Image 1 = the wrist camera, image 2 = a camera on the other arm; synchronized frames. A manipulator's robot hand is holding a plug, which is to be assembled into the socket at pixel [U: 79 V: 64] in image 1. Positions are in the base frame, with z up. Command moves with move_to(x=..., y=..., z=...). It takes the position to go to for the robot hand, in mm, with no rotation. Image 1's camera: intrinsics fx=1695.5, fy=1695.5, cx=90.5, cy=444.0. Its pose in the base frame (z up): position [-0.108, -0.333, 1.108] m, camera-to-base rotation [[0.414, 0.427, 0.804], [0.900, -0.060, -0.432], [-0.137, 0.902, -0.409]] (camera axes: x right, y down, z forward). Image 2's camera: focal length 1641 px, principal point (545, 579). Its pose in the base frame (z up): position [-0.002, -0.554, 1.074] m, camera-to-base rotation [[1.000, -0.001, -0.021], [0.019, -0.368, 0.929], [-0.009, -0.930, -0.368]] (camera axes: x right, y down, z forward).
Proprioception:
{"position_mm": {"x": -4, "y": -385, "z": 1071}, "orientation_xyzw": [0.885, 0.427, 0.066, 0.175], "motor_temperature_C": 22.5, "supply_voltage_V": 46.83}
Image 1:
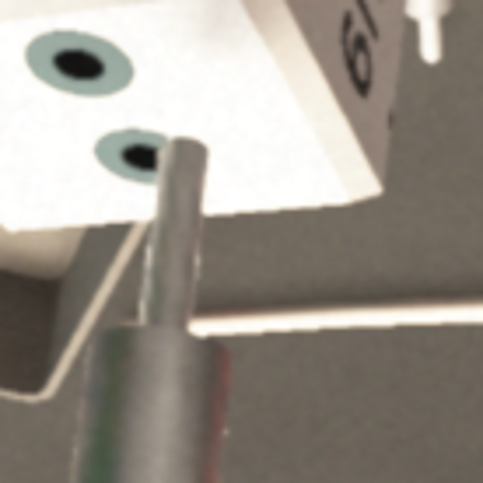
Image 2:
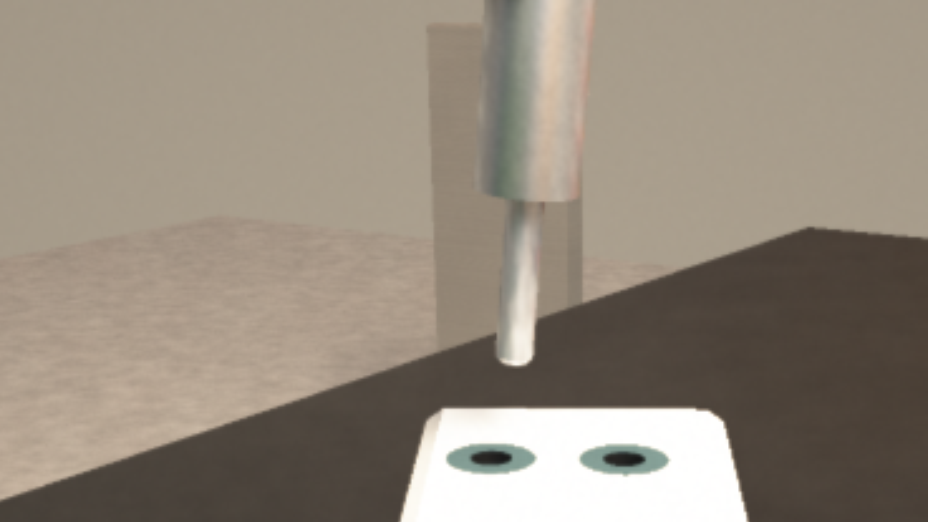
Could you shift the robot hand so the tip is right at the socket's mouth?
move_to(x=-6, y=-395, z=1063)
